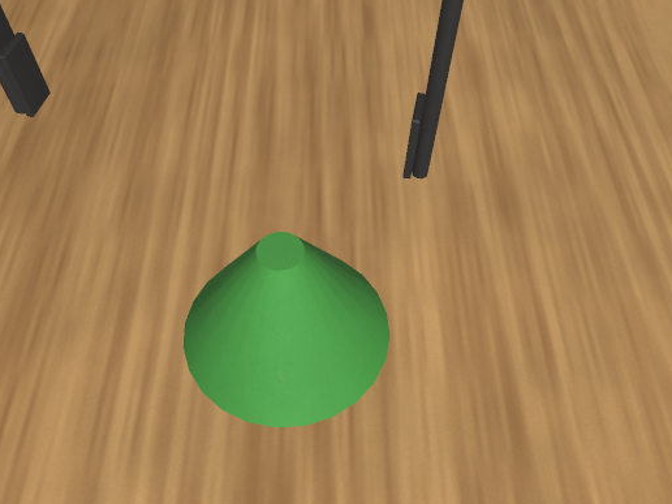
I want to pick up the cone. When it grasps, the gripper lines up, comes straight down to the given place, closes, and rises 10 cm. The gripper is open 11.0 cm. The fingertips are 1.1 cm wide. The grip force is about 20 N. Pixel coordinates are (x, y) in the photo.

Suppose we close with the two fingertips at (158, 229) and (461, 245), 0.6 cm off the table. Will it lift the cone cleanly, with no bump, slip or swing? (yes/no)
no
